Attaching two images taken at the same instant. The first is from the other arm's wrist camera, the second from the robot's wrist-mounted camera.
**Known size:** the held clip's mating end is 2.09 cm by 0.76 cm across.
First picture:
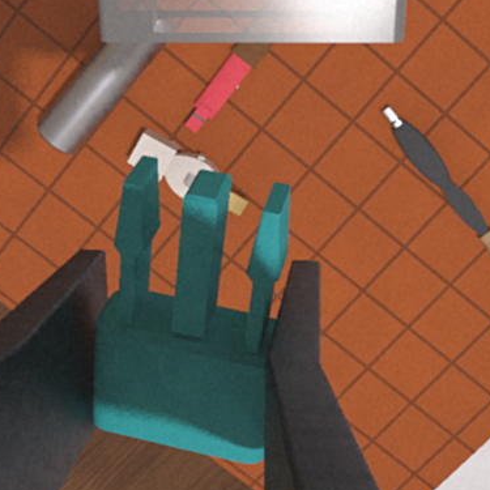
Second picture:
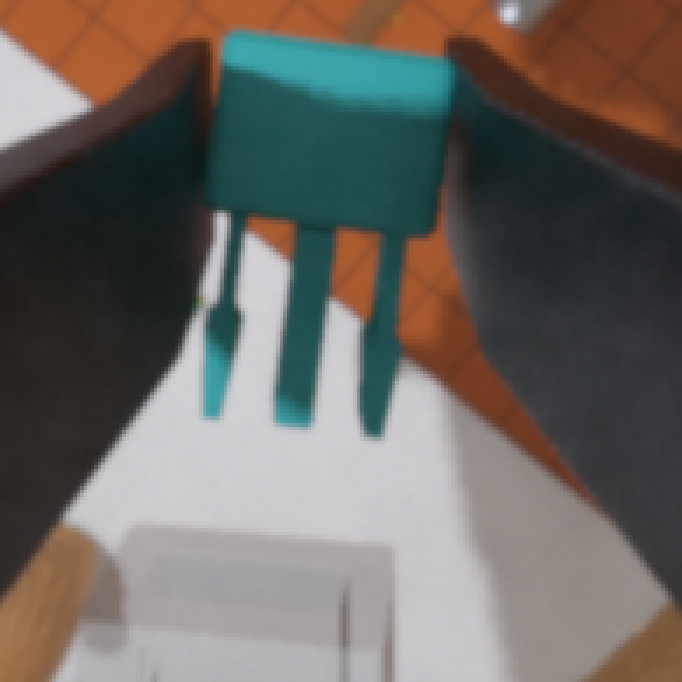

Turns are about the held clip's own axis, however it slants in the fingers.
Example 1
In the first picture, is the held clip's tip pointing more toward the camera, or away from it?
toward

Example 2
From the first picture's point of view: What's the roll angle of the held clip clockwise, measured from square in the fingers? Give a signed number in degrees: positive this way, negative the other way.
4

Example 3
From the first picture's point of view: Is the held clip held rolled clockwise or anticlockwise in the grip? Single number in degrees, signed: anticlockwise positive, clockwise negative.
-4

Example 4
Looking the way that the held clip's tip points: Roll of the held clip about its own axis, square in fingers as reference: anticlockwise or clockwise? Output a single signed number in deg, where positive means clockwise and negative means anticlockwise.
-4
